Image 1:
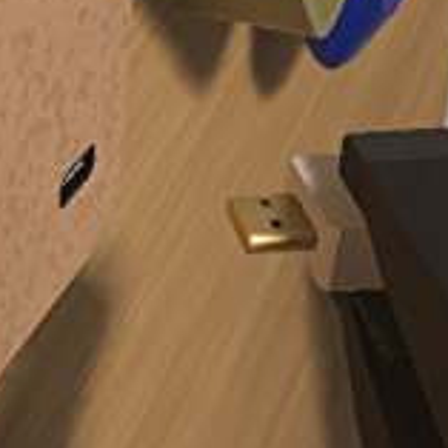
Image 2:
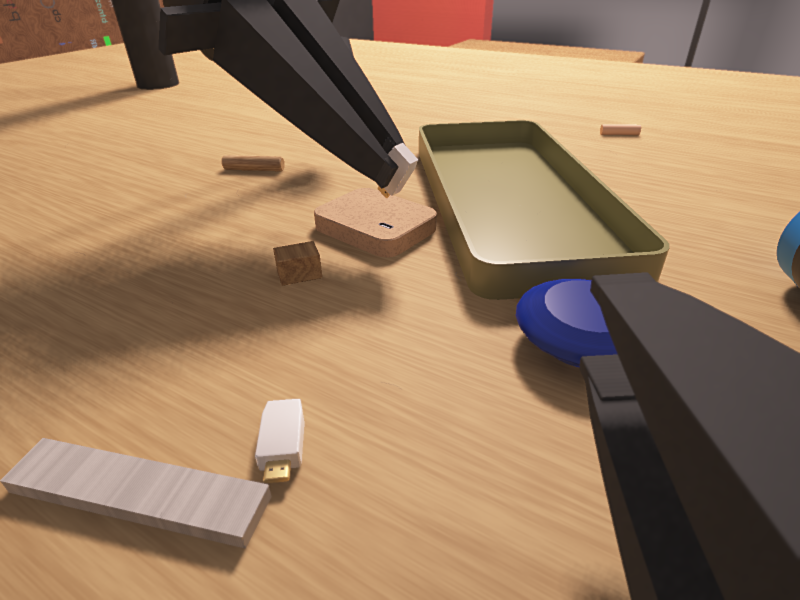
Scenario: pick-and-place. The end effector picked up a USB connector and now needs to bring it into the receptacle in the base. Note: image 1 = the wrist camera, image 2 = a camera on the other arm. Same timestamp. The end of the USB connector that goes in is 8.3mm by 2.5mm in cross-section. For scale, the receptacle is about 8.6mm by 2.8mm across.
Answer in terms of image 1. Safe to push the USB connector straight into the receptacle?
No. Swing the USB connector's rear end 18 deg down in the image and 30 deg towards the camera, pivoting on its leading end. Shift the USB connector 0.6 mm up in the image and 2.8 mm away from the camera. Then slide it straight in.
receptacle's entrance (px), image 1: (77, 175)
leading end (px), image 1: (236, 224)
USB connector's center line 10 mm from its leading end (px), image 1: (334, 220)
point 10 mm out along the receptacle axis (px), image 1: (163, 198)
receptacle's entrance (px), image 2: (386, 225)
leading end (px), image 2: (382, 192)
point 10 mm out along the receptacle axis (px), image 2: (385, 209)
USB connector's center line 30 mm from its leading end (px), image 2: (404, 155)
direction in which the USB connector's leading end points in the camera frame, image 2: [-0.40, 0.46, 0.79]
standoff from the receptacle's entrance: 18.8 mm
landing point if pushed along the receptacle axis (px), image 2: (383, 223)
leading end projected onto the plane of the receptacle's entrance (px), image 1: (67, 179)
